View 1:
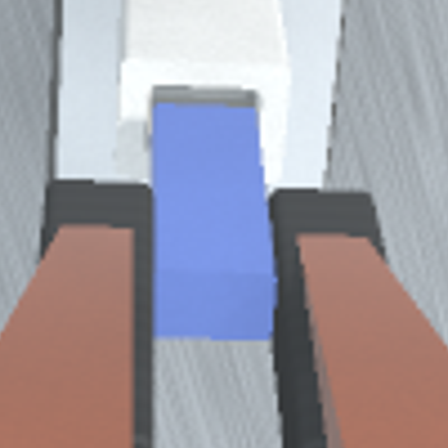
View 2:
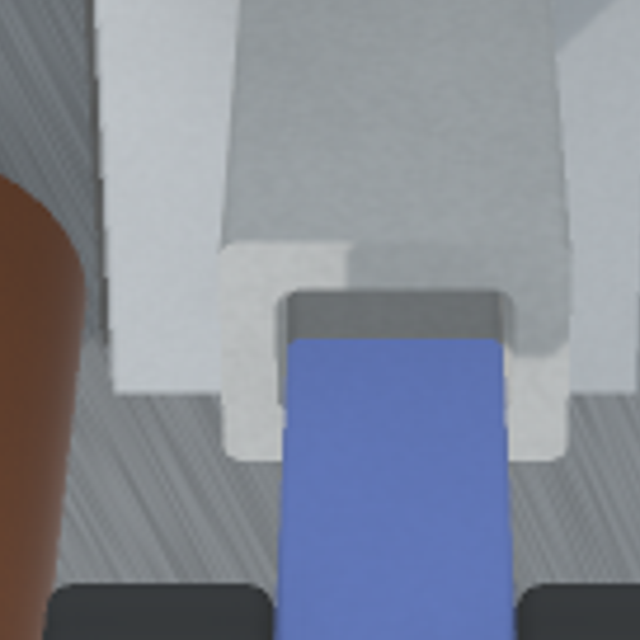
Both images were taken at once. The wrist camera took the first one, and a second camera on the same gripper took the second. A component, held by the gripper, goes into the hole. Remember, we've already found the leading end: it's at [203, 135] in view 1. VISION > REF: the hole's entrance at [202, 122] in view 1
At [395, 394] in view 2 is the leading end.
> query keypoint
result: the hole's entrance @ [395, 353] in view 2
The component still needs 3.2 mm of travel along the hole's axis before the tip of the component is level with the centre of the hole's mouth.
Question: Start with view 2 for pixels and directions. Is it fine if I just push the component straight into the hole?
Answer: Yes. It's lined up and straight, so guide it straight in.

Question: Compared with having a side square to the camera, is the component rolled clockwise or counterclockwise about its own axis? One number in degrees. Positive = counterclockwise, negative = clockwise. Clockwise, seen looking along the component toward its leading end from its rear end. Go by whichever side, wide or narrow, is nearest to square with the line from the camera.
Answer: 0.0

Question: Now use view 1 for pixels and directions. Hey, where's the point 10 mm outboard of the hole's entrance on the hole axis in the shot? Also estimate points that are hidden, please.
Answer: [204, 165]

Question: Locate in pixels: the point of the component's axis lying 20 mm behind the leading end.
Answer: [208, 229]

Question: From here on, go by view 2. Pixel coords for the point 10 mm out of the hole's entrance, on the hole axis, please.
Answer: [395, 482]

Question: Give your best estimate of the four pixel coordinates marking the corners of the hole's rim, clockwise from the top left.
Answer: [285, 296], [504, 296], [502, 409], [287, 409]

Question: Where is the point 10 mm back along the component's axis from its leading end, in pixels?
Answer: [395, 528]

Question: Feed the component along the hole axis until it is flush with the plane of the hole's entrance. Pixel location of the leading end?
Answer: [395, 354]

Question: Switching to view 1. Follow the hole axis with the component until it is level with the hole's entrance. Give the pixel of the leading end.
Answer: [202, 121]
